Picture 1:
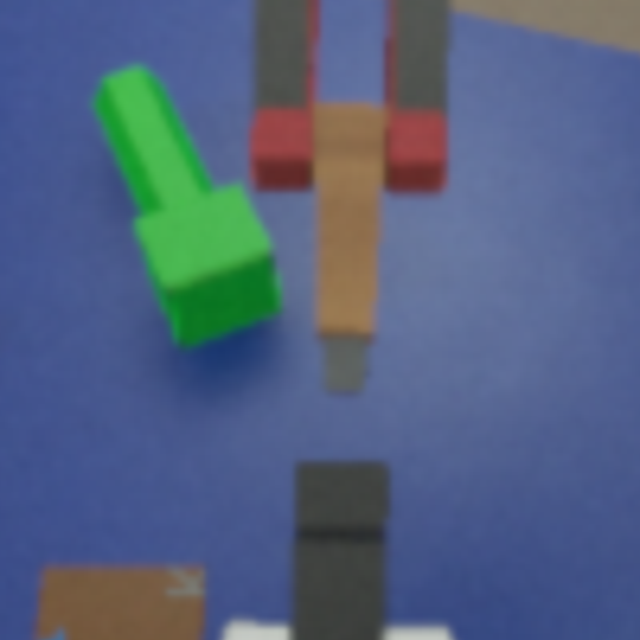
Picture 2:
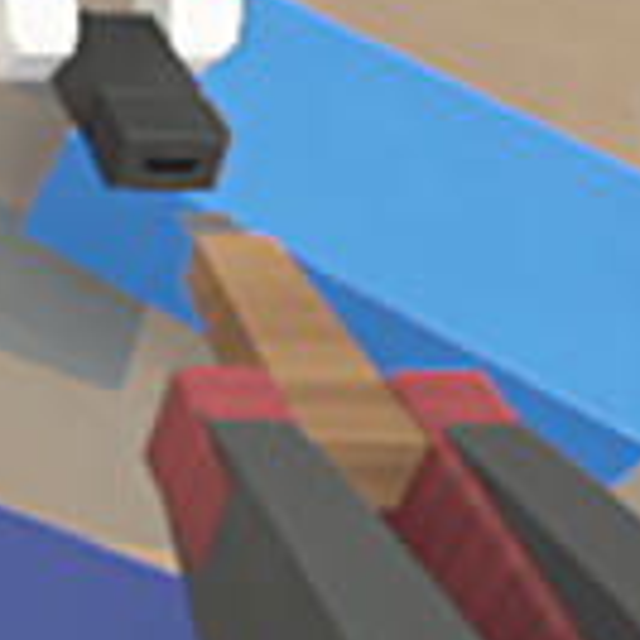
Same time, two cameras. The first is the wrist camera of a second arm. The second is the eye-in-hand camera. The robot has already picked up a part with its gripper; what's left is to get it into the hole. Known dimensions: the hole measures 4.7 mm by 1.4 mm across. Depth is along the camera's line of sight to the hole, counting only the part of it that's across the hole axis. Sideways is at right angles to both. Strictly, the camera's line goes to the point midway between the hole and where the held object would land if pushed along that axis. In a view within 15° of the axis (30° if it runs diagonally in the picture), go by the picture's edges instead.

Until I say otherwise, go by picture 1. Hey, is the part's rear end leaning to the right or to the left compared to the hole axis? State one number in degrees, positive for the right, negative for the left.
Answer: 0
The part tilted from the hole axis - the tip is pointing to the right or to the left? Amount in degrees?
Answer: 0°
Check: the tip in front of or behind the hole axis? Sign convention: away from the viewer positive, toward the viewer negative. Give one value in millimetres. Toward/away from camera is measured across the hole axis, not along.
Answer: 0.0
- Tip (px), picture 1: [344, 391]
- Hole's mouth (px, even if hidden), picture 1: [342, 467]
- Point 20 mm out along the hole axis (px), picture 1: [346, 275]
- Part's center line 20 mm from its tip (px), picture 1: [348, 205]
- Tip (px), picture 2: [200, 216]
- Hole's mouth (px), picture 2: [170, 165]
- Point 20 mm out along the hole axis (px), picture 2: [254, 308]
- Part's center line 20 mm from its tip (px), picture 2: [293, 374]
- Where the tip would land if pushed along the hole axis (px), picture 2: [170, 165]
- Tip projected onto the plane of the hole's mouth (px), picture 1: [342, 467]
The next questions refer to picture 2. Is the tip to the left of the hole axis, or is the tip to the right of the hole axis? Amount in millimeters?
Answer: 0.0 mm
